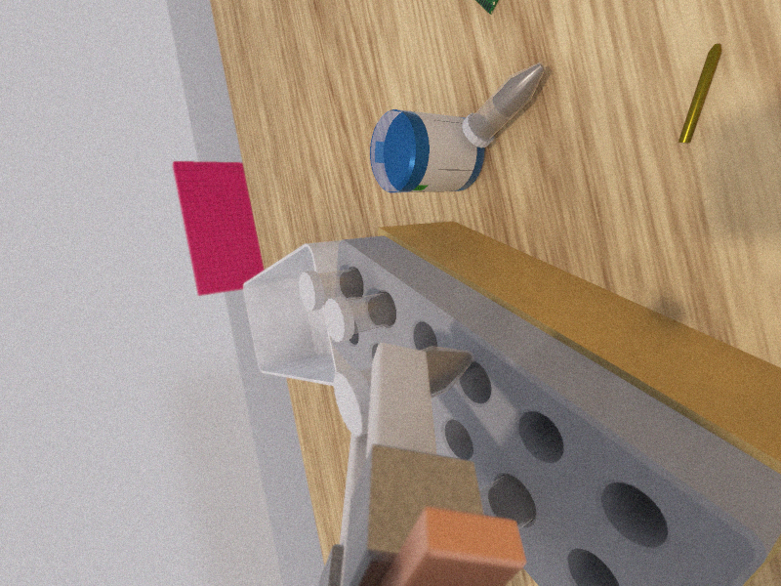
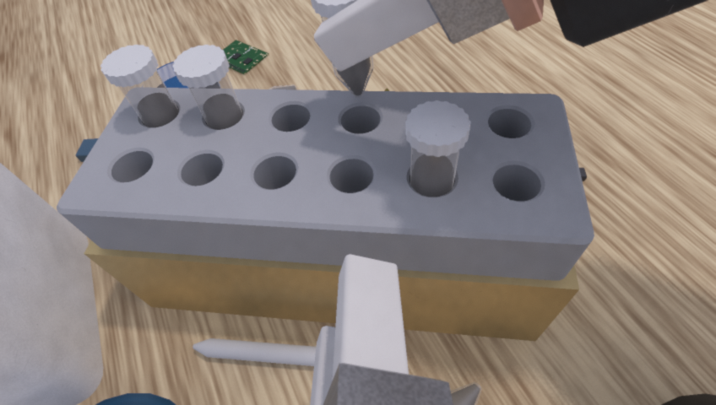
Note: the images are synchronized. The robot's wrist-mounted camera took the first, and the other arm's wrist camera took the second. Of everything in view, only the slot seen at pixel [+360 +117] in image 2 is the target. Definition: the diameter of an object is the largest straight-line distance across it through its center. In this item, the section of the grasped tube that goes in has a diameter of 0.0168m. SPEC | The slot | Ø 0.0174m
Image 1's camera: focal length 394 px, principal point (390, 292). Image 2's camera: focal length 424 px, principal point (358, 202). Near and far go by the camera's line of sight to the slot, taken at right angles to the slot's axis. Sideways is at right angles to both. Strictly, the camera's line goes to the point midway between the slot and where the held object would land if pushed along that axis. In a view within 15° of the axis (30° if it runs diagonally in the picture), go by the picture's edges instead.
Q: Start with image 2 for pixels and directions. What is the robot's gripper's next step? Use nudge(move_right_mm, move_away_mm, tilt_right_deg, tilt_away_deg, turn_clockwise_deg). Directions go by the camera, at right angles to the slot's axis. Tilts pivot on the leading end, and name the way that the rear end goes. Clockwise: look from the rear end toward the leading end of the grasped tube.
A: nudge(-0.2, -12.2, 3, 5, 0)
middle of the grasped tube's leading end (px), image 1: (470, 356)
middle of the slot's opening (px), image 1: (472, 382)
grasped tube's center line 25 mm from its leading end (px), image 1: (415, 377)
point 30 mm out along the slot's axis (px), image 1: (411, 406)
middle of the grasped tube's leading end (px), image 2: (358, 94)
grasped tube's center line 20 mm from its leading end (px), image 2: (352, 58)
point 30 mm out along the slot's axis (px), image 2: (354, 58)
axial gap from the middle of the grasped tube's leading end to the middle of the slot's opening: 2.7 mm
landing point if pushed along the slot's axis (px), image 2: (358, 98)
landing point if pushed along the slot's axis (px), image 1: (475, 354)
